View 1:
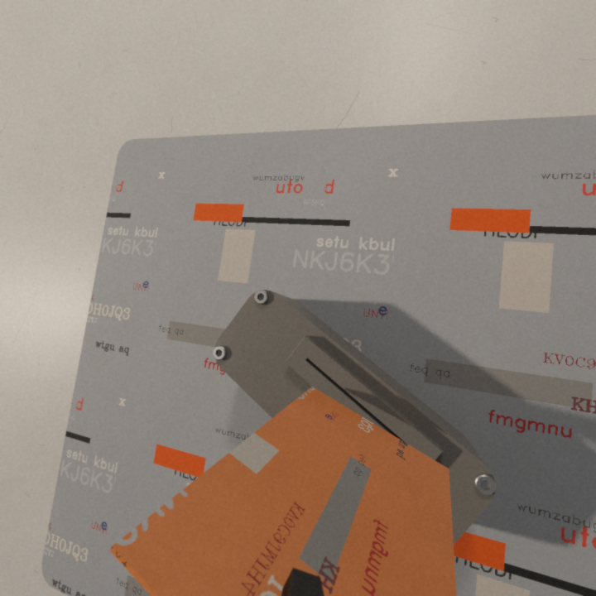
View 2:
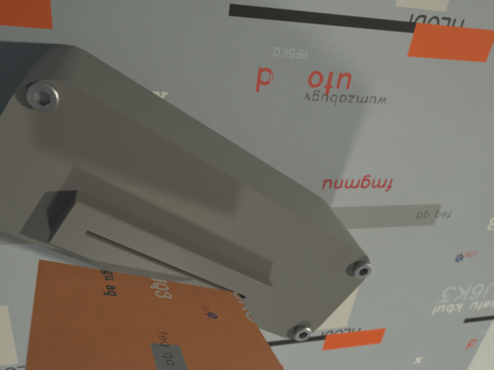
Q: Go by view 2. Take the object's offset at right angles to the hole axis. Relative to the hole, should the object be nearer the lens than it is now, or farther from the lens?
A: Farther
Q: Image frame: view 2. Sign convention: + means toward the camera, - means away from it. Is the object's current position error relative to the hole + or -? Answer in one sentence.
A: The error is +.
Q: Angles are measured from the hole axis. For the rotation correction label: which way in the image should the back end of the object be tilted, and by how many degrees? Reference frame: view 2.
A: Left, 7°
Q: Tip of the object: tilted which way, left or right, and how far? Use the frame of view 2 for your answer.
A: 7° to the left
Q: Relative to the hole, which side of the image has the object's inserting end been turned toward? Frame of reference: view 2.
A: Left
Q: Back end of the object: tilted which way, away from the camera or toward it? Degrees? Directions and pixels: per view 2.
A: Toward the camera, 9°
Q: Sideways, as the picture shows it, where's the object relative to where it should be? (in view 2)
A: Too far left
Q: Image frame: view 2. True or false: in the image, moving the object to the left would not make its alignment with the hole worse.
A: False
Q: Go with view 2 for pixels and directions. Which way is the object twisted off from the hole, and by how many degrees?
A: Counterclockwise, 12°
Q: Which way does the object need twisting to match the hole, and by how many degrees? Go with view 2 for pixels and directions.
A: Clockwise, 12°
